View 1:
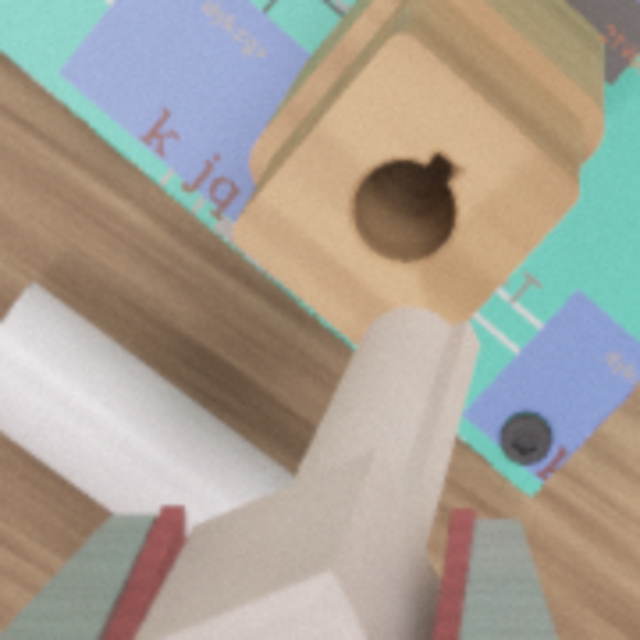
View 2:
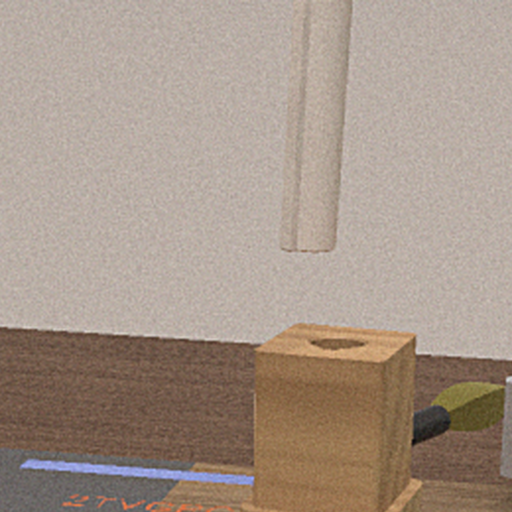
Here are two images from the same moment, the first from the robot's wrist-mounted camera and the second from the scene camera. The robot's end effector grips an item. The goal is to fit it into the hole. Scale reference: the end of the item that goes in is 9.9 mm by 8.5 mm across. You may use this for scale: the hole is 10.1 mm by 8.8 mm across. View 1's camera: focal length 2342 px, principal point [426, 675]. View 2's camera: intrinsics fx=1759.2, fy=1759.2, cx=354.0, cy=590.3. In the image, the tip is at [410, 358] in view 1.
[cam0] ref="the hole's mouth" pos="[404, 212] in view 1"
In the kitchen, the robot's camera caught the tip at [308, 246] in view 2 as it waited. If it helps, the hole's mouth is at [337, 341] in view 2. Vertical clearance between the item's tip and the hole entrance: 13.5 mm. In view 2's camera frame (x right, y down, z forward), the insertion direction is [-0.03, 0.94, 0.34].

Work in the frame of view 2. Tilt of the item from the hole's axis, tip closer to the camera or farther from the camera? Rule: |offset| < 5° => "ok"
ok

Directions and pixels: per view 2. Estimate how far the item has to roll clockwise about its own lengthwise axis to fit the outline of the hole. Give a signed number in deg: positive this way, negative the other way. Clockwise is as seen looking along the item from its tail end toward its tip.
-25

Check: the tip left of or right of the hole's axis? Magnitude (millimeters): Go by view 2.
left, 4.9 mm

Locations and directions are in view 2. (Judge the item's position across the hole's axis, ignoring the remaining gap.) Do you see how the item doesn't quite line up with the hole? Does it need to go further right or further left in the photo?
It needs to go further right.

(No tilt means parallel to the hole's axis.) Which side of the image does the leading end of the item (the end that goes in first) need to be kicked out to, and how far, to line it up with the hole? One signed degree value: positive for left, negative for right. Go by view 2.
-2°

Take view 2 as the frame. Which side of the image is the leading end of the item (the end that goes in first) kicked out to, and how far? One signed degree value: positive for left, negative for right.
2°

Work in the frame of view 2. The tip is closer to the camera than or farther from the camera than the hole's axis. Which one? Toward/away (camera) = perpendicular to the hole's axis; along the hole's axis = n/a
farther

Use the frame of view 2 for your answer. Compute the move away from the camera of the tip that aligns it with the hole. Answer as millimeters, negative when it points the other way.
-7.0
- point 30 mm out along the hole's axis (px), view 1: [371, 316]
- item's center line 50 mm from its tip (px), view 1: [337, 552]
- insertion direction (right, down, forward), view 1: [0.07, -0.43, 0.90]
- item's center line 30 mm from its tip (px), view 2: [321, 49]
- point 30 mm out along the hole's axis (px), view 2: [343, 144]
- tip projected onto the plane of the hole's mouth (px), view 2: [306, 331]
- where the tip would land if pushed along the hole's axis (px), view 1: [422, 310]

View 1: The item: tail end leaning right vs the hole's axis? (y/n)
no

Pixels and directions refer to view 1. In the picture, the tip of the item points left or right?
right
